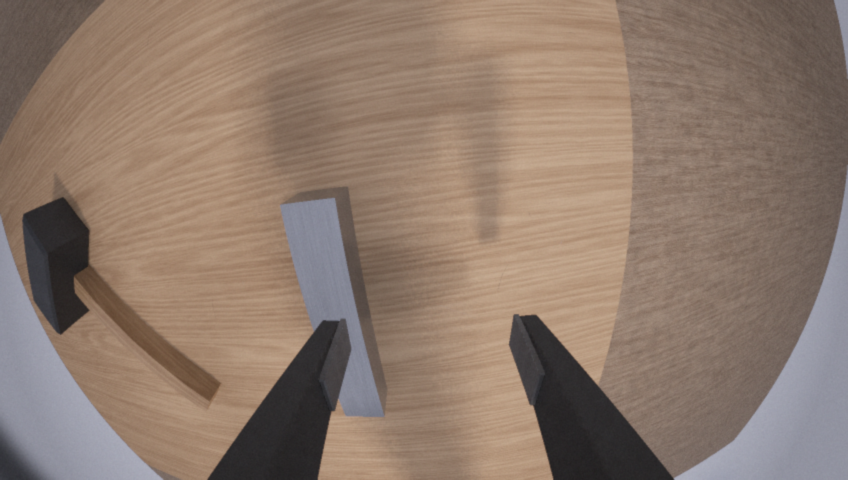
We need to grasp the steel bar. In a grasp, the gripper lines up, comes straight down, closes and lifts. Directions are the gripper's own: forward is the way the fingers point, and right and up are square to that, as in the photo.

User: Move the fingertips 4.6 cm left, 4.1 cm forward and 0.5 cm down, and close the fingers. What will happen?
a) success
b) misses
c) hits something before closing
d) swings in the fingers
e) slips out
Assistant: a
